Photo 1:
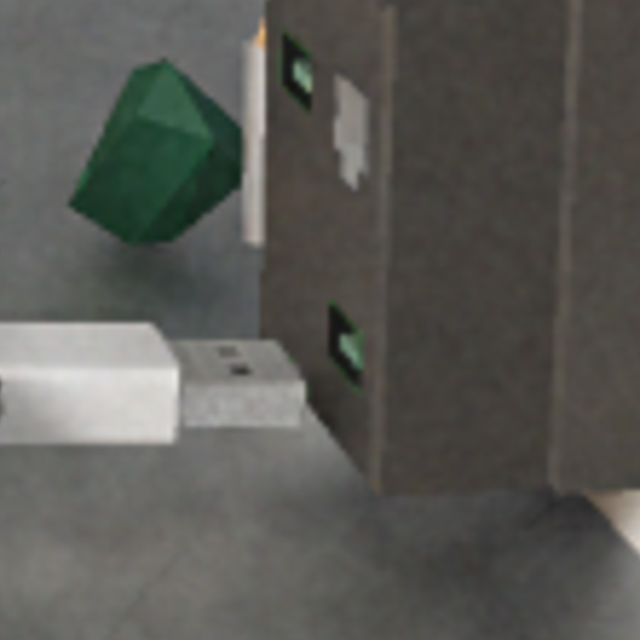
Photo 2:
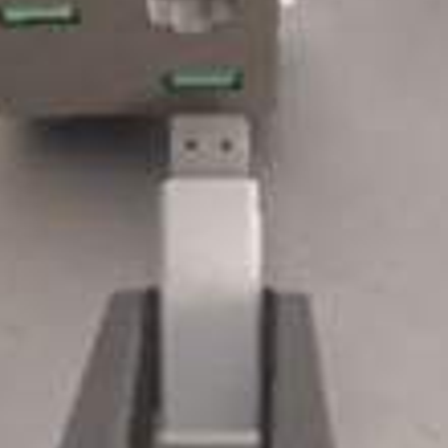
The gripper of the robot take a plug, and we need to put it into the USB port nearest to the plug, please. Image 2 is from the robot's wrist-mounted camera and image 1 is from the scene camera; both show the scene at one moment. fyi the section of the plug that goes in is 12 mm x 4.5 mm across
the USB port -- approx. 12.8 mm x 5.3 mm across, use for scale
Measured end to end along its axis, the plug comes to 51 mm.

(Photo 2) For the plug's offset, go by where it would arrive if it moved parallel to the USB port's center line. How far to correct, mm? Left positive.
1 mm

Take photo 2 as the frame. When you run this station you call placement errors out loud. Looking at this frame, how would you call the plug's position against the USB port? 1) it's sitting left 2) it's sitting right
2

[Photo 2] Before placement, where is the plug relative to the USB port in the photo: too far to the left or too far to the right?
It's too far to the right.

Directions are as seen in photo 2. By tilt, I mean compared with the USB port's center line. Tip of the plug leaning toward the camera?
No

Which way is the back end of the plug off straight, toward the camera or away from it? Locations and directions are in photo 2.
Toward the camera, by 3°.

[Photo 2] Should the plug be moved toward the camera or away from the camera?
toward the camera

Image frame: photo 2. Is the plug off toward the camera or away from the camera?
away from the camera

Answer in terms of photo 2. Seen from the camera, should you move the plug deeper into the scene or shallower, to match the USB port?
Shallower
